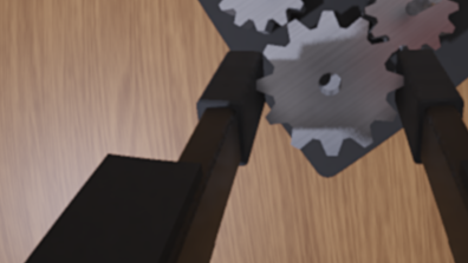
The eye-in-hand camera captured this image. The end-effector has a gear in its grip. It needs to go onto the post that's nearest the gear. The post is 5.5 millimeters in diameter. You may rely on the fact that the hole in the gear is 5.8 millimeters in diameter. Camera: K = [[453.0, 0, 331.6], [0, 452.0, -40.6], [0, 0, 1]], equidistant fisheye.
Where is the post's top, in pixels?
(321, 77)
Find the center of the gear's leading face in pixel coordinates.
(330, 80)
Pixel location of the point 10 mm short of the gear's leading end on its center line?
(330, 82)
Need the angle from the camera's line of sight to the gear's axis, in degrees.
3
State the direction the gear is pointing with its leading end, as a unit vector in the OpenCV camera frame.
[0.00, 0.22, 0.98]
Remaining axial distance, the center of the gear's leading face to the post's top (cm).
Hard to tell when looking along the axis: roughly 0 to 1.1 cm. A side view would help.
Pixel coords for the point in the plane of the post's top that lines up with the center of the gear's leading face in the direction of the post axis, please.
(330, 80)
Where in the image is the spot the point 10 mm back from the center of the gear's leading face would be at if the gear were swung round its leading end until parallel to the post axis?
(330, 82)
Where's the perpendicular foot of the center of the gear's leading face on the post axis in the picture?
(321, 77)
